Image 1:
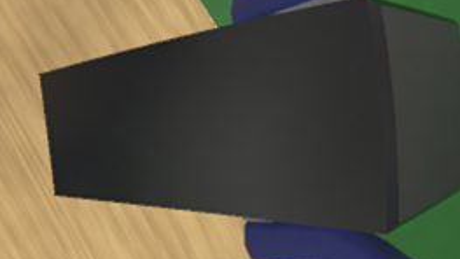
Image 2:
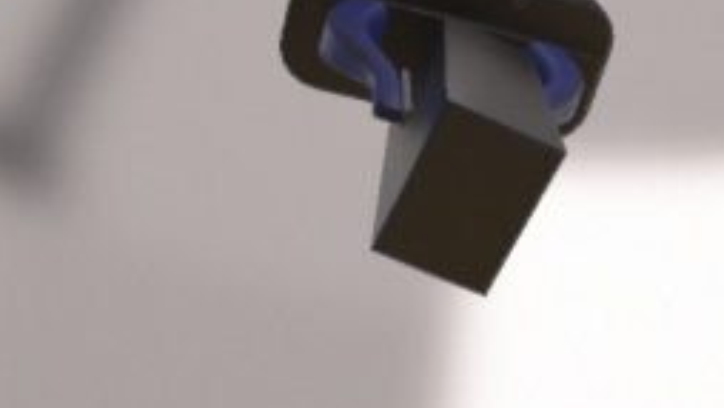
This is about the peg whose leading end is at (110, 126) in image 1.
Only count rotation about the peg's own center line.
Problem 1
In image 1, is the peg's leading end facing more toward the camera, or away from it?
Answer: away
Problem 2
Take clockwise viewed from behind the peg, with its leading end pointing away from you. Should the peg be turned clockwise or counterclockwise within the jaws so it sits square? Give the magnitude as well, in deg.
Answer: clockwise, 10°
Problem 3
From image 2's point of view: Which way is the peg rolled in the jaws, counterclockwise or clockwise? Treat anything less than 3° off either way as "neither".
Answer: clockwise
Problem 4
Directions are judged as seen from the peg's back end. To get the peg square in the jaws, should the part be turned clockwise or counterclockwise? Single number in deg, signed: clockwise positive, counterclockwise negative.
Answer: 10
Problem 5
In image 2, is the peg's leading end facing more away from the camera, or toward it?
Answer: toward
